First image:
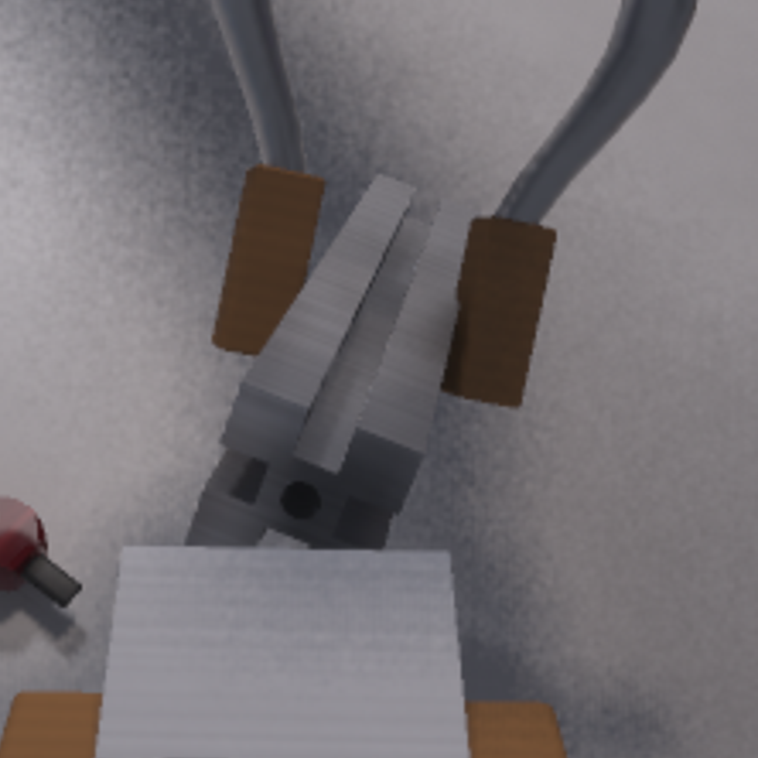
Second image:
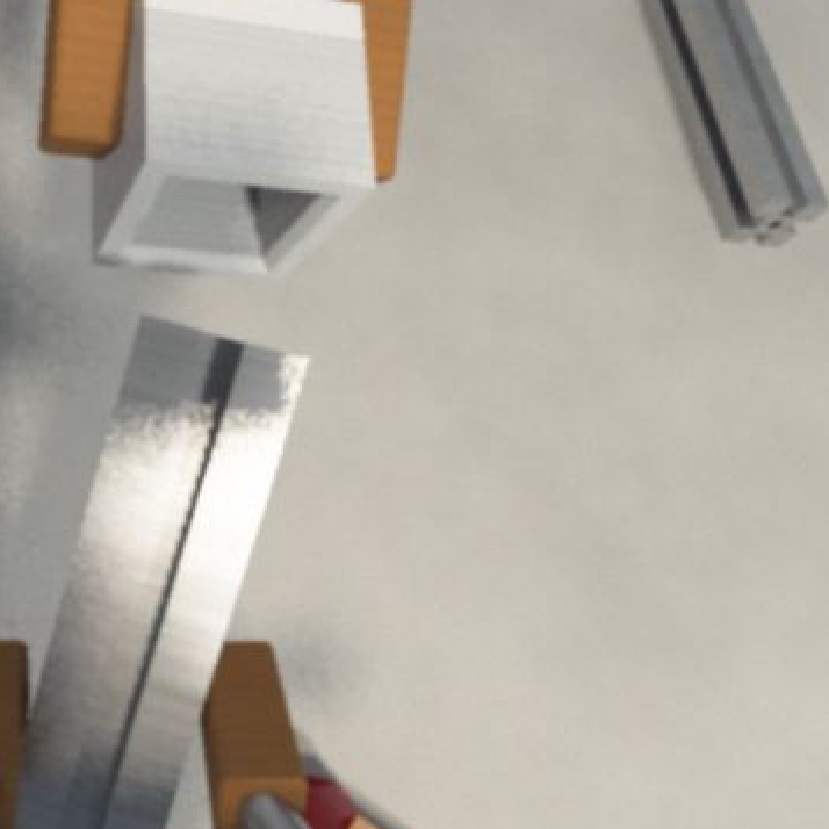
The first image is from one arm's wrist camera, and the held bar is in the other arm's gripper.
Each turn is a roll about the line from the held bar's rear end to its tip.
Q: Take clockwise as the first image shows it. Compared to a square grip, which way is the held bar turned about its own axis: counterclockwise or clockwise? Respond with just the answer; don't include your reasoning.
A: clockwise
